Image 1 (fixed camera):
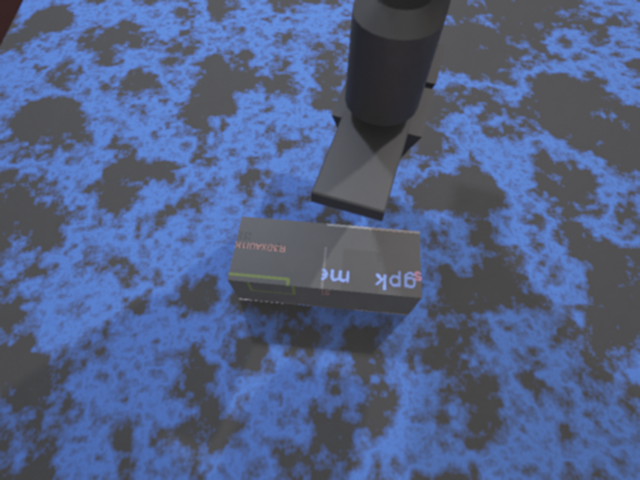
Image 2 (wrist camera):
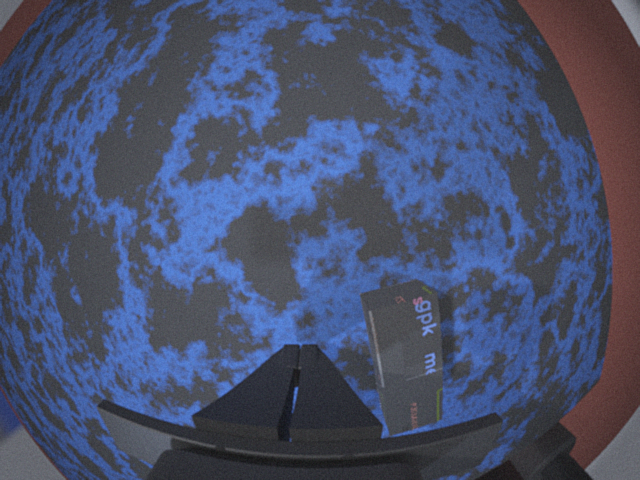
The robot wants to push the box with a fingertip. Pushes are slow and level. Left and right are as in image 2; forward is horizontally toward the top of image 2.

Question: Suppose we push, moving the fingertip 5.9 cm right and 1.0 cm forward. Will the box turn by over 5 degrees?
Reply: Yes

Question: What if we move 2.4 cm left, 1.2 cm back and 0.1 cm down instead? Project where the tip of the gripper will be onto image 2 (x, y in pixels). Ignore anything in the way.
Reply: [258, 368]
